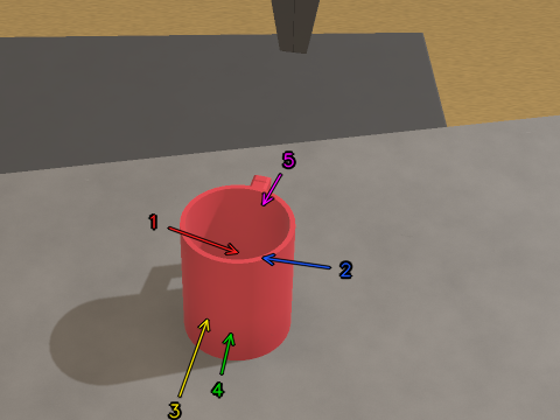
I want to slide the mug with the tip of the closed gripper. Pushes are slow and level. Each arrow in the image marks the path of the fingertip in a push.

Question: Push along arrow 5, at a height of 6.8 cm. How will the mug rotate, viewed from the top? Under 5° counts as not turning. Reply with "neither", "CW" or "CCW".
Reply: neither
